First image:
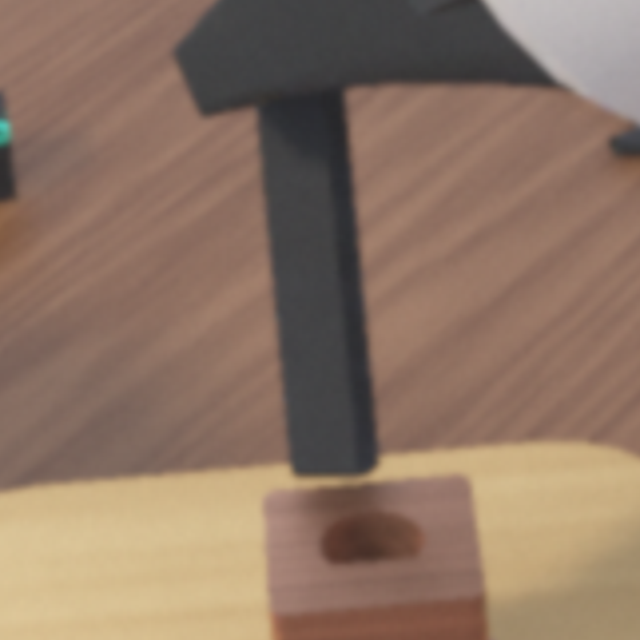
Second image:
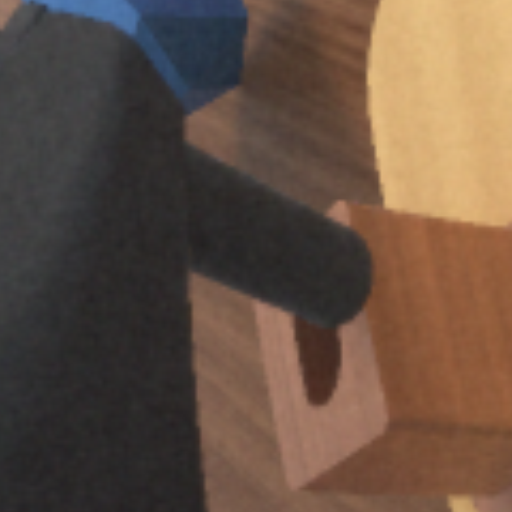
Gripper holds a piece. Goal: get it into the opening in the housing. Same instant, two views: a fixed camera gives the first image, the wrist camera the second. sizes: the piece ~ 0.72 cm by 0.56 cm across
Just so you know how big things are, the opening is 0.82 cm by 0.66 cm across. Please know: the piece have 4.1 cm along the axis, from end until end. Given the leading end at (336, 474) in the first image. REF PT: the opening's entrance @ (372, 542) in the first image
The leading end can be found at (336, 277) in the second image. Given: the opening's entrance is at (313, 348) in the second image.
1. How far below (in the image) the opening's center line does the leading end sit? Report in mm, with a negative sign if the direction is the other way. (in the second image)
-5.1

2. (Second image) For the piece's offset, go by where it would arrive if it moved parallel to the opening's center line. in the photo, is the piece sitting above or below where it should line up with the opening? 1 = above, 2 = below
1

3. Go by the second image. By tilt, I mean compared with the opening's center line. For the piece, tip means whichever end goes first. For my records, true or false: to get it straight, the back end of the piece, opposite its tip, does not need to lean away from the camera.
False

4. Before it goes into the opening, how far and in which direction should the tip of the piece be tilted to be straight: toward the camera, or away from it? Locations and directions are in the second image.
22.3° toward the camera

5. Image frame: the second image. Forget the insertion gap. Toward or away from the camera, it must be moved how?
Away from the camera

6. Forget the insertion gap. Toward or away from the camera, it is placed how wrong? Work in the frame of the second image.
Too much toward the camera

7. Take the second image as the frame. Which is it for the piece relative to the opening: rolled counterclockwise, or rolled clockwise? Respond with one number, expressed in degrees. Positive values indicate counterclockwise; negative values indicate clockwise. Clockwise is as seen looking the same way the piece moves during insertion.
-27.1

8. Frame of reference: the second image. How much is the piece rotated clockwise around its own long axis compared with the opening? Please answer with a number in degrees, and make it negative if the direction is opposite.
27.1

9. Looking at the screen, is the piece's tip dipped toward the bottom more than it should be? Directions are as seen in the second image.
Yes

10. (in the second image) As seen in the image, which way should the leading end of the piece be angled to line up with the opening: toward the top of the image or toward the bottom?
top

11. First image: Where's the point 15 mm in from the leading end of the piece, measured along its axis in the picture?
(318, 286)

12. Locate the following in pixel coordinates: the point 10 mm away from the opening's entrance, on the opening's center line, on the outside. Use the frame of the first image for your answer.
(363, 434)

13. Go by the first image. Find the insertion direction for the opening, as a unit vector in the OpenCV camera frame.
[0.05, 0.87, 0.49]

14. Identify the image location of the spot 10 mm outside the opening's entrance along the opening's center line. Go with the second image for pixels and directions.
(187, 332)

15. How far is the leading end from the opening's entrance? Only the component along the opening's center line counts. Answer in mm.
1.4 mm

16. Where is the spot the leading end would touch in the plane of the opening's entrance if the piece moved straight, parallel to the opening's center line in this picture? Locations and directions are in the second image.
(354, 279)

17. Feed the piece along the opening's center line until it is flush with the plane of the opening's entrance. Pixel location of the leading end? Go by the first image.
(337, 489)

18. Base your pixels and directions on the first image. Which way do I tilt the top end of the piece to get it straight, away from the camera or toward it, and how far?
Toward the camera, 24.2 degrees

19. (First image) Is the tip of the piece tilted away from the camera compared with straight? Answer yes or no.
no
